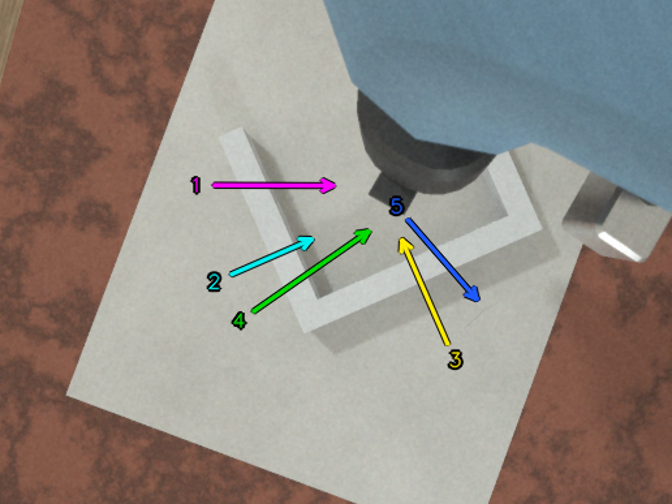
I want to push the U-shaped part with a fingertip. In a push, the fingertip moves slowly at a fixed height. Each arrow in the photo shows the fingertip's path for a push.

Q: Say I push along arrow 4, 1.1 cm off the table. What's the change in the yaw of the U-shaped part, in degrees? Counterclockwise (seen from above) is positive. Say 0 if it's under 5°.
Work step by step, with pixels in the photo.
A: The push goes from [253, 311] to [368, 231].
In the photo, it goes mostly right.
The center of mass is at [391, 213].
The push's line passes through the center of mass.
Pushing right, through the center of mass, slides it with almost no turn.
Answer: 0
